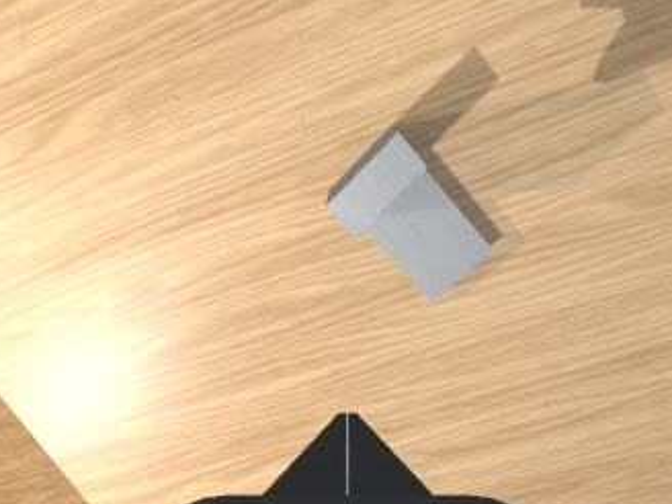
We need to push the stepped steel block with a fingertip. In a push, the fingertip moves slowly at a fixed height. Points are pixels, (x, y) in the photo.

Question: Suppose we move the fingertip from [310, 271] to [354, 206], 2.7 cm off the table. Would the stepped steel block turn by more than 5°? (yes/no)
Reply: yes
